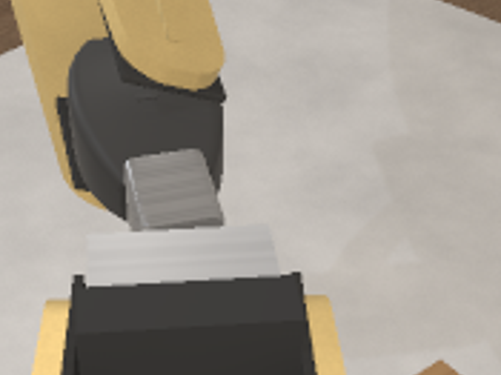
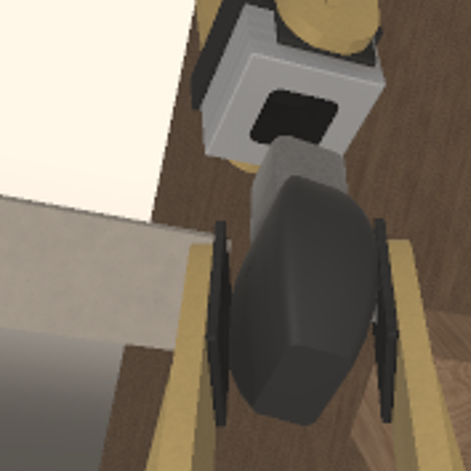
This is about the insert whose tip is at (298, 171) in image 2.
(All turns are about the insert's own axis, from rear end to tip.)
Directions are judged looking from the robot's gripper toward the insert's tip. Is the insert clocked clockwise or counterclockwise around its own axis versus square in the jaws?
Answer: clockwise

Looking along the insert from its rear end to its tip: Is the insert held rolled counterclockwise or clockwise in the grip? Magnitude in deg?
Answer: clockwise, 24°

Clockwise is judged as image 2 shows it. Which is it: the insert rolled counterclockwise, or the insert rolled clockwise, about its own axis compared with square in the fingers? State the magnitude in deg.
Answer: clockwise, 24°

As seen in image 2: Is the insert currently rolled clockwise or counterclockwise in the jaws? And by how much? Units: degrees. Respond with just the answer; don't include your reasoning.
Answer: clockwise, 24°
